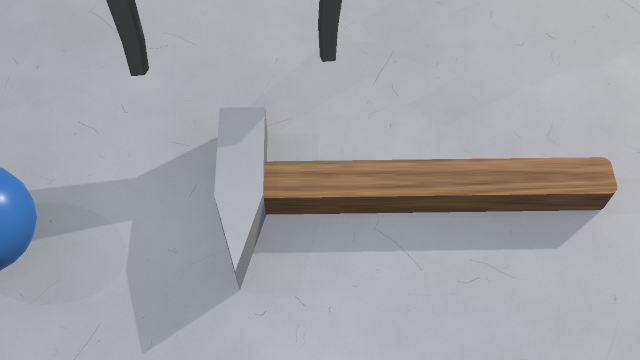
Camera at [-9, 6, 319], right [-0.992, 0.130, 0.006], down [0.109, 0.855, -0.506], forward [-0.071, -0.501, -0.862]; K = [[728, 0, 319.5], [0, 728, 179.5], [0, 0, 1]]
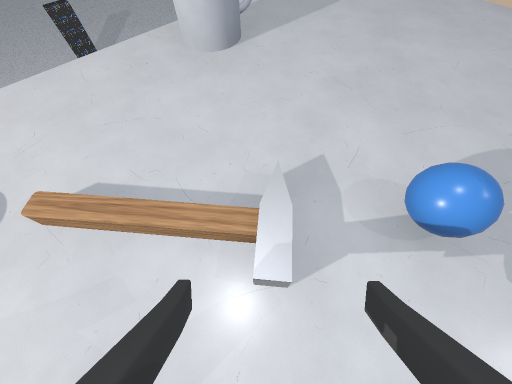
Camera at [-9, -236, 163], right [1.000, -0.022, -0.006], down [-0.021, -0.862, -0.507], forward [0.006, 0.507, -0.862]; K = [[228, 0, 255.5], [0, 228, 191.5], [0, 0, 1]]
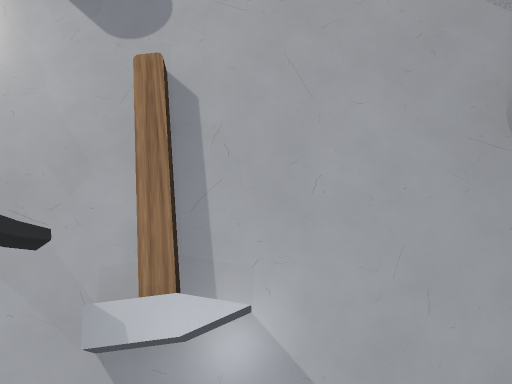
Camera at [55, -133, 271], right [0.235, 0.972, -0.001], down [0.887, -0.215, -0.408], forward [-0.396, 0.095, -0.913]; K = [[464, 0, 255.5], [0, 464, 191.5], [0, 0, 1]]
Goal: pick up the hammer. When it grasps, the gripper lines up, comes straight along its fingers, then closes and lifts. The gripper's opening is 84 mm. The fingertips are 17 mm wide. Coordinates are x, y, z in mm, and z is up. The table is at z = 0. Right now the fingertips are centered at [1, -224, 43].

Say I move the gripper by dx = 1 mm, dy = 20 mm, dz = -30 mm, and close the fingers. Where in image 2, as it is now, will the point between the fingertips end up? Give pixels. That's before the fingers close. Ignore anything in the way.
[273, 266]

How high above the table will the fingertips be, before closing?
13 mm

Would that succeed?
Yes.
